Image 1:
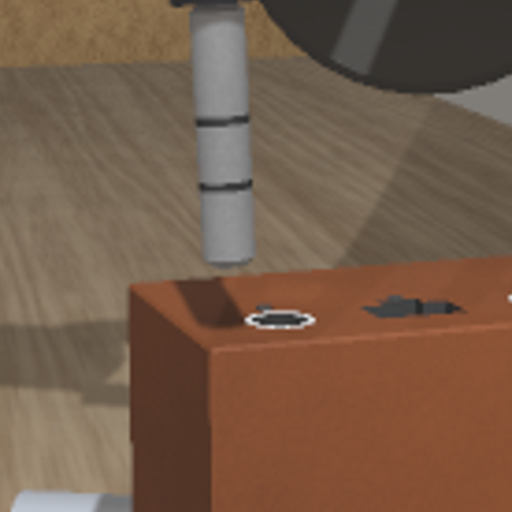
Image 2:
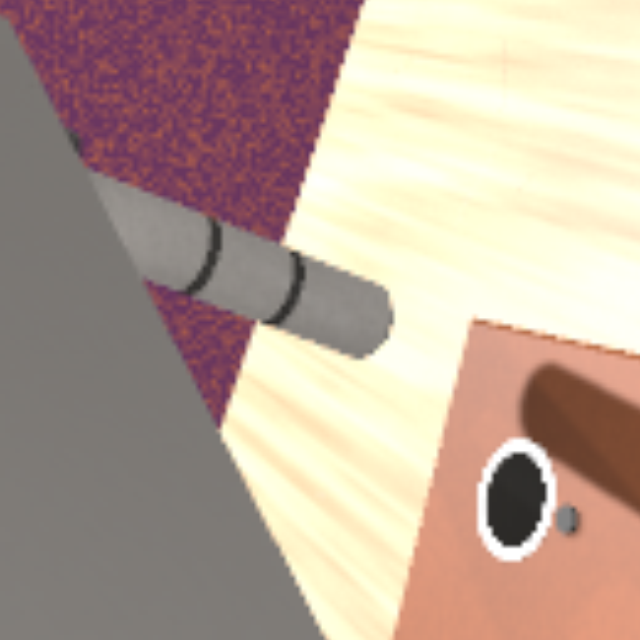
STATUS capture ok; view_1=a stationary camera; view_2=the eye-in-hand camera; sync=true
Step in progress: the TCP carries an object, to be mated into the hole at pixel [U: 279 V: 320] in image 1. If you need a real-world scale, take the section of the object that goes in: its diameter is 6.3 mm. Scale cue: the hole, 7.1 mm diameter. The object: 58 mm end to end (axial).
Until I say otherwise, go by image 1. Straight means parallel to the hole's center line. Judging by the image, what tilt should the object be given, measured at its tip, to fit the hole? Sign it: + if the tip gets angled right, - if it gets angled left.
-3°

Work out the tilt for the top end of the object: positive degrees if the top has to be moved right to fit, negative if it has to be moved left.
+3°

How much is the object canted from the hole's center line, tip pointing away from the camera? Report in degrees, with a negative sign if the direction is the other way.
0

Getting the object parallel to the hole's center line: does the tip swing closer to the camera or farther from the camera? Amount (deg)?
0 degrees

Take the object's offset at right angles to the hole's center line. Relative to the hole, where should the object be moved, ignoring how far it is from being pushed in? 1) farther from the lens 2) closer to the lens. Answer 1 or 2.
1
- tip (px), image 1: (229, 264)
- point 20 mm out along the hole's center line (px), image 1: (281, 159)
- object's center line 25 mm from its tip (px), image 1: (218, 47)
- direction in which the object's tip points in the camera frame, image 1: [0.08, 0.94, 0.33]
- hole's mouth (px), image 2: (515, 499)
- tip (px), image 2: (376, 325)
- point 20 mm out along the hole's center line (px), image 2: (281, 426)
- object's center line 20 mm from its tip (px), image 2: (161, 241)
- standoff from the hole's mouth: 9.4 mm
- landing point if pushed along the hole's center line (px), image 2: (476, 357)
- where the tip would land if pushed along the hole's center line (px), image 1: (229, 341)
